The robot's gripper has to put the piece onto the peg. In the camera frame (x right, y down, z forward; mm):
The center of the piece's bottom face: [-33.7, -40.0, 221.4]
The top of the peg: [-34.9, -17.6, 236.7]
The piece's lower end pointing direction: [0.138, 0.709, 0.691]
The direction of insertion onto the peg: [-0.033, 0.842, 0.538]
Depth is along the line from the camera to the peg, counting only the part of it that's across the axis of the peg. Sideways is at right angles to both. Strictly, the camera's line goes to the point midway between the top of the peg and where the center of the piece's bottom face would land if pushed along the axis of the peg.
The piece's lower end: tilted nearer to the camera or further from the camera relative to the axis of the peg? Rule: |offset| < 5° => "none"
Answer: Further
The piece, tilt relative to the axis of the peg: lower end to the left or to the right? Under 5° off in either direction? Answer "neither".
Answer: Right
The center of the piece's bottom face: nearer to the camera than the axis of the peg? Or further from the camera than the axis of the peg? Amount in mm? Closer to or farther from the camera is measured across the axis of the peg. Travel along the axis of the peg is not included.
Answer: Nearer, 0.8 mm
